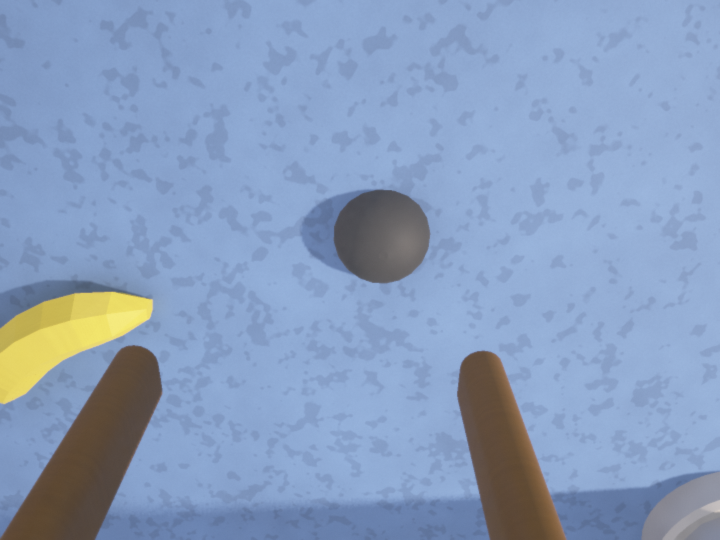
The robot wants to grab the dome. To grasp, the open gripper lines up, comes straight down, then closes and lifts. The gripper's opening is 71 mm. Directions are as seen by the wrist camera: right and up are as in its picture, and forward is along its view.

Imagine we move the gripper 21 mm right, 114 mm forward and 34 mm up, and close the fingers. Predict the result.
It slips out of the fingers as they lift.
